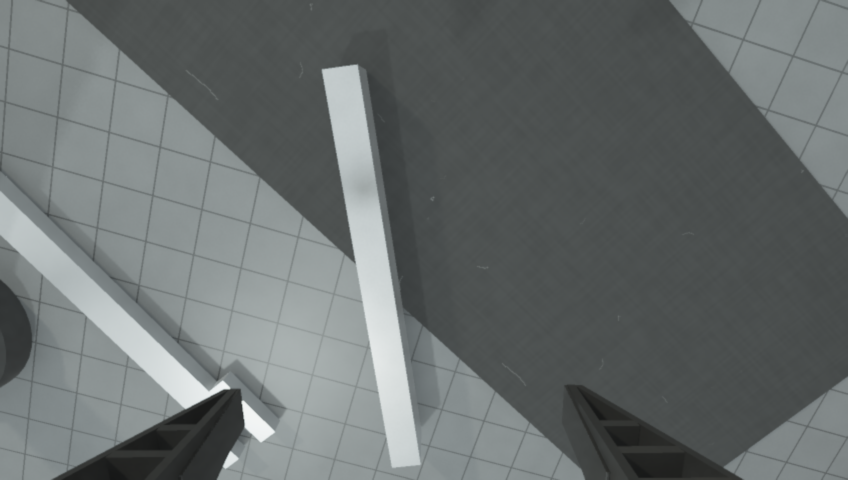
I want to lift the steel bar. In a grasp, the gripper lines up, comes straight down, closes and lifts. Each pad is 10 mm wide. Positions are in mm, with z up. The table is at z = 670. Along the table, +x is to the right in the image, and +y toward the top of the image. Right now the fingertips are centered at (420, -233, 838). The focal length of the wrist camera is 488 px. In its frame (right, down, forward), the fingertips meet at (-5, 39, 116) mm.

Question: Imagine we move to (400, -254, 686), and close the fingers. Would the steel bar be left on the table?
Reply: No

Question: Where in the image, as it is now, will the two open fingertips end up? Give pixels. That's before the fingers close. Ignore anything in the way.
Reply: (312, 277) and (450, 274)

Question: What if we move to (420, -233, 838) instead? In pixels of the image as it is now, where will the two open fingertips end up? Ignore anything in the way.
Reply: (243, 405) and (562, 402)

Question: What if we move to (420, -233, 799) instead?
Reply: (289, 334) and (530, 331)
